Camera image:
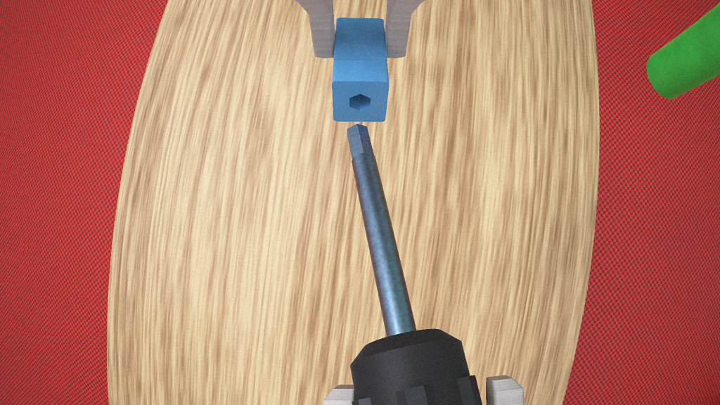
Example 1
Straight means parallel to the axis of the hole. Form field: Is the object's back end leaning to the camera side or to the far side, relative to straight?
The back end leans 2° to the camera side.

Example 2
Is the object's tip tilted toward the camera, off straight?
No.

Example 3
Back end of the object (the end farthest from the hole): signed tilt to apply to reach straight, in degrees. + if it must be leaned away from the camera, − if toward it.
2°

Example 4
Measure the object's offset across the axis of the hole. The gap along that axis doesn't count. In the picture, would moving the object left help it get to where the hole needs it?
No

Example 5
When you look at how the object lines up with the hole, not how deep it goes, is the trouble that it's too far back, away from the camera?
Yes

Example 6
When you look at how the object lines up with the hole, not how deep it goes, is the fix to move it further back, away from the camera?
No

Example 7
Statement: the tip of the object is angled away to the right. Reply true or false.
false

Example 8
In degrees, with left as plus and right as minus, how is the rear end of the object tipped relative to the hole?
-9°

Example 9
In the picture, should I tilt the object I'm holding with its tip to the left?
No
